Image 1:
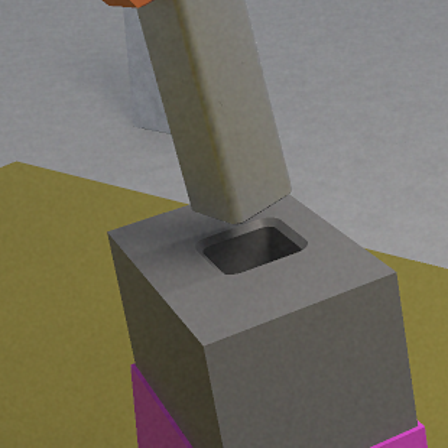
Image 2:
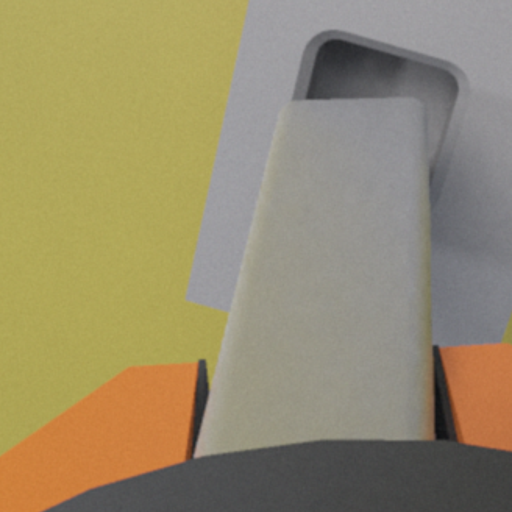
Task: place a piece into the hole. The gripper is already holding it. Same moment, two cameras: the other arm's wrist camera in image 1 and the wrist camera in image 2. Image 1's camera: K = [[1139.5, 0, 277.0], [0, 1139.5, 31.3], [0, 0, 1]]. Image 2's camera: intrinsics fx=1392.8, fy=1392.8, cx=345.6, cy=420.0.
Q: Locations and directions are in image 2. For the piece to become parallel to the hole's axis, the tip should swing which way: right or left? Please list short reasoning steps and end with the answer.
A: Tip at [355, 168]
50 mm back along its center line: [335, 360]
If it were straight, that would be at [298, 349]
The difference has a component of 39.4 px right
At about 10.28 px/mm, that's 39.4 / 10.28 = 3.8 mm
Its back end leans asin(3.8 / 50) = 4° that way, so its tip points left
Final answer: right
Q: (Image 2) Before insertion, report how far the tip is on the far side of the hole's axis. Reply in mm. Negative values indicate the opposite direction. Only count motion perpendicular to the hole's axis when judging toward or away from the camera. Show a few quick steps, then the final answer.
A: Image 2: tip at [355, 168], hole at [372, 127]
Image 1: tip at [242, 200], hole at [250, 244]
Let g be the gap along the axis, d the offset away from image 2's camera, and s the offset to the right in image 2
s ≈ -0.6 mm
In image 2 it looks 5.6 mm out along the axis: 0.33 g + 0.94 d = 5.6
In image 1 it looks 10.4 mm out along the axis: 0.9 g + 0.42 d - 0.13 s = 10.4
Solving: g = 10.4 mm, d = 2.3 mm
Final answer: 2.3
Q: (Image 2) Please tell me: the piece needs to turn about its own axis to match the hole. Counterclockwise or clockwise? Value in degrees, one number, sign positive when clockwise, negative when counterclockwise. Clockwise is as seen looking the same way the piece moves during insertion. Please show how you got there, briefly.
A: Across its tip, its midline runs from [286, 170] to [424, 167]
Matched to the hole, that would run from [287, 151] to [422, 185]
So it's rolled about 17° counterclockwise
Final answer: 17
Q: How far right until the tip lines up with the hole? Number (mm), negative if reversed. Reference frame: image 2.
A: 0.6
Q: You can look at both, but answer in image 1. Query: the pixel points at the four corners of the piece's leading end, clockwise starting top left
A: [191, 210], [246, 177], [294, 191], [238, 226]
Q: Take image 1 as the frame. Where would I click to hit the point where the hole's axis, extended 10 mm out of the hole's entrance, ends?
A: [243, 206]
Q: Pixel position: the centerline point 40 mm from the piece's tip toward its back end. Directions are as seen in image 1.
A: [201, 44]
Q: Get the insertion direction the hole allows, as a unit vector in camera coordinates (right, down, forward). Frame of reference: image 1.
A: [0.15, 0.95, 0.27]
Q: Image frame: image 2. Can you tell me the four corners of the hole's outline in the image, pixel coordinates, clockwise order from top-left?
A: [319, 36], [463, 78], [422, 212], [286, 173]
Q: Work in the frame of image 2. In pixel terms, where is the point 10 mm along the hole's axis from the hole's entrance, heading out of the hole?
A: [364, 152]
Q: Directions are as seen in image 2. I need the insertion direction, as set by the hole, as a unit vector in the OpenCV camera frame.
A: [0.12, -0.51, 0.85]
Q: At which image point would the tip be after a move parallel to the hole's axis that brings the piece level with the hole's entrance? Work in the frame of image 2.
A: [363, 141]
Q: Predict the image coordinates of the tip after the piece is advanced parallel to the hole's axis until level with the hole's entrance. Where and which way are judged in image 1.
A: [249, 240]
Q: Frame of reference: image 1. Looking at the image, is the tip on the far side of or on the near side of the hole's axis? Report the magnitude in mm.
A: far side, 2.3 mm
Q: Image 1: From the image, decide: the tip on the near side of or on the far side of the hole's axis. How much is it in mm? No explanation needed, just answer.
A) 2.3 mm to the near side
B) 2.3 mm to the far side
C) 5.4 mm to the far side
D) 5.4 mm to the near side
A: B
